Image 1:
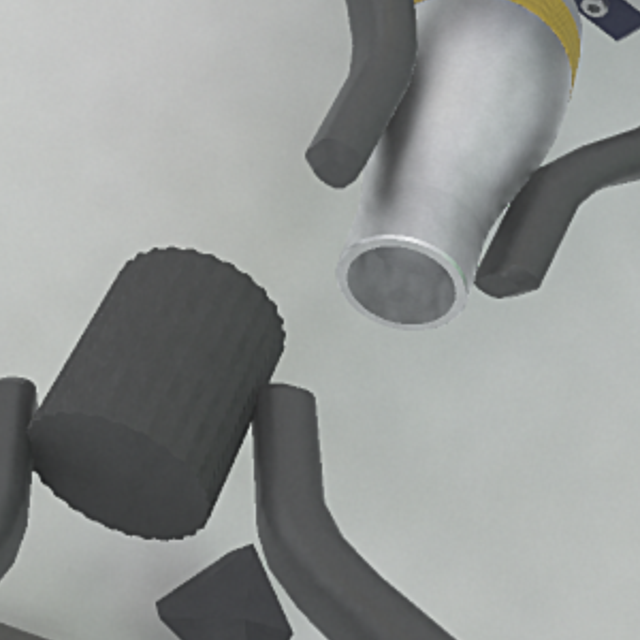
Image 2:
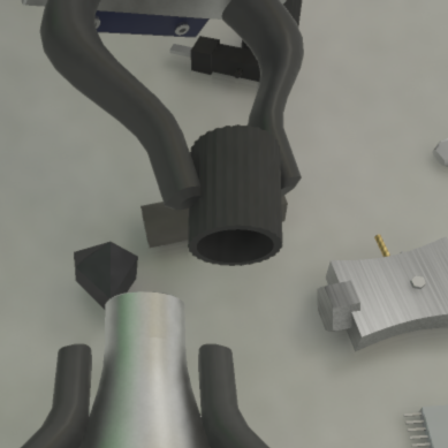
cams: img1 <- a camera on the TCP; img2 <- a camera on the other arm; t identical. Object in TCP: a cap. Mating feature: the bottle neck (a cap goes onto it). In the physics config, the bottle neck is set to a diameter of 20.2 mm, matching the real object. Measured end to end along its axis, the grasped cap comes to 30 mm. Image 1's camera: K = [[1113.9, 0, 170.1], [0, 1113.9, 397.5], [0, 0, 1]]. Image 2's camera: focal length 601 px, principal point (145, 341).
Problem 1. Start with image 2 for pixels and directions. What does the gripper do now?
Swing the cap's rear end 2.3° left, pivoting on its leading end. Move the cap 2.4 cm left and 0.9 cm to the near side. Then push it straight on.
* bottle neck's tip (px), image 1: (400, 286)
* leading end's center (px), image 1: (199, 315)
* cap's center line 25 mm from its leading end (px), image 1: (130, 450)
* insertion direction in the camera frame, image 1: [0.35, -0.76, 0.55]
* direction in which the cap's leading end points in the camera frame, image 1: [0.37, -0.73, 0.57]
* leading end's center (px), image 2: (234, 247)
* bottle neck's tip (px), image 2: (145, 305)
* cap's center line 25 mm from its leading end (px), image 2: (234, 167)
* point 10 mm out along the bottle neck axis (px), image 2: (145, 269)
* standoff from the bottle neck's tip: 2.0 cm
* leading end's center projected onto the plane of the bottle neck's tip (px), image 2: (238, 315)
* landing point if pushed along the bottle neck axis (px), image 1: (242, 221)
